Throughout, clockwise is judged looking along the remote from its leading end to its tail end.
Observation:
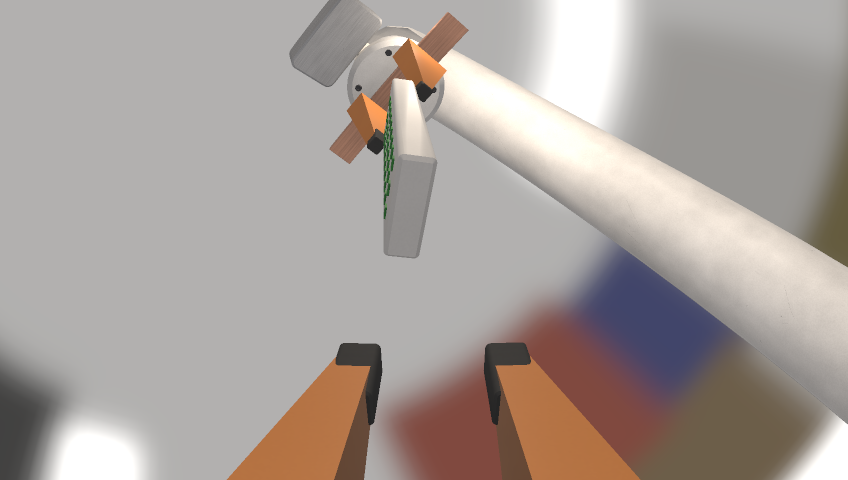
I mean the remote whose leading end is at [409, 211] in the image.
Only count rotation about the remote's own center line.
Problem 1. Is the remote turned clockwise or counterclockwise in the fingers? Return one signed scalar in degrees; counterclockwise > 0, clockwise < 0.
31.6

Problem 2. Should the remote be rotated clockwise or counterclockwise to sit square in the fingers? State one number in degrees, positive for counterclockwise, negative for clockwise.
-31.6
